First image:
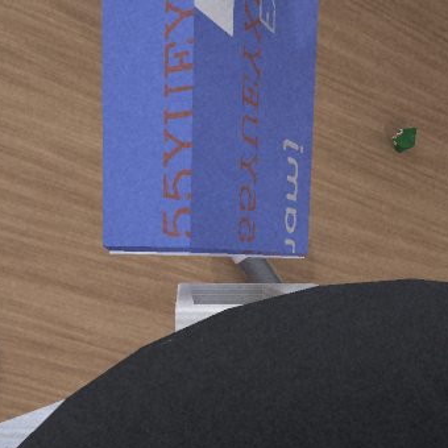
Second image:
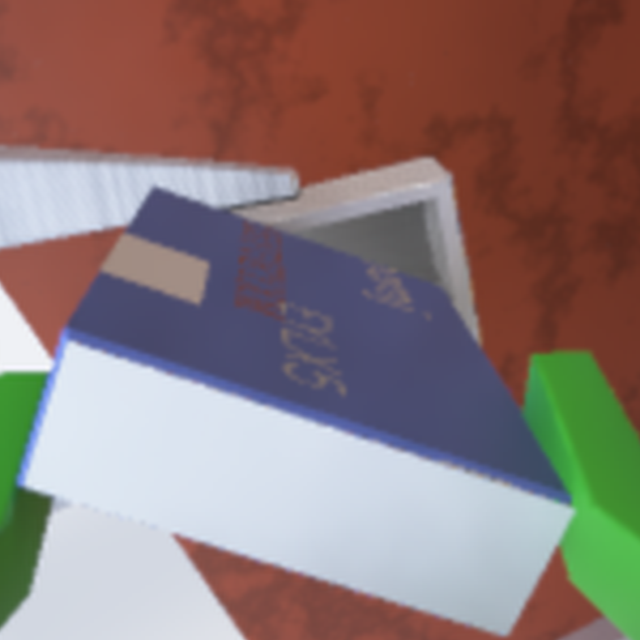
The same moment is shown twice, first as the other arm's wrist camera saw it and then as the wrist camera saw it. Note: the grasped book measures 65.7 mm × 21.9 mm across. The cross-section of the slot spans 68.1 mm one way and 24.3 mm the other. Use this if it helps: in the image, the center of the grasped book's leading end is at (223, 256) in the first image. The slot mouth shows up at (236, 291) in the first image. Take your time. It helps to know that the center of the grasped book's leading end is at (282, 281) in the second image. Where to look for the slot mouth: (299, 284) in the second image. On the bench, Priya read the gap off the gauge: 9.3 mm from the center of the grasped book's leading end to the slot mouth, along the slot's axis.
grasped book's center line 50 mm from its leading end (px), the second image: (287, 364)
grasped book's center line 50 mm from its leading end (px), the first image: (228, 52)
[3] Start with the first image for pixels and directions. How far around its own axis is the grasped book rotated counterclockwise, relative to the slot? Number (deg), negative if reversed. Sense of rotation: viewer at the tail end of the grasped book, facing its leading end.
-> -34
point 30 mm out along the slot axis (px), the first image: (238, 175)
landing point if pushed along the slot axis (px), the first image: (222, 292)
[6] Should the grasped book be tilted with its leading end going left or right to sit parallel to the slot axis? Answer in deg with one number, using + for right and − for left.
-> 1
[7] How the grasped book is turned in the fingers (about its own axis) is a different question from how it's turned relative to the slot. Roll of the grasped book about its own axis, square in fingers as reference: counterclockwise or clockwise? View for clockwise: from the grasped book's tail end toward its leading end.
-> clockwise
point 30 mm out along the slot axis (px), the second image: (302, 324)
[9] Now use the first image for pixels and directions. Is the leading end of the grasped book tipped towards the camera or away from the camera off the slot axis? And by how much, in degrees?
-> towards, 1°
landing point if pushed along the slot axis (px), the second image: (282, 270)
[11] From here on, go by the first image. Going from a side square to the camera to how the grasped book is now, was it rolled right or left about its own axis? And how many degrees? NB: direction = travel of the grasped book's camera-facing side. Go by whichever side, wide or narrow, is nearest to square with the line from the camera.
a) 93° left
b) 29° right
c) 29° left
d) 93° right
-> c
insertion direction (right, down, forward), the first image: [-0.01, 0.99, 0.12]
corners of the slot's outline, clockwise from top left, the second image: (141, 268), (436, 197), (455, 299), (170, 365)
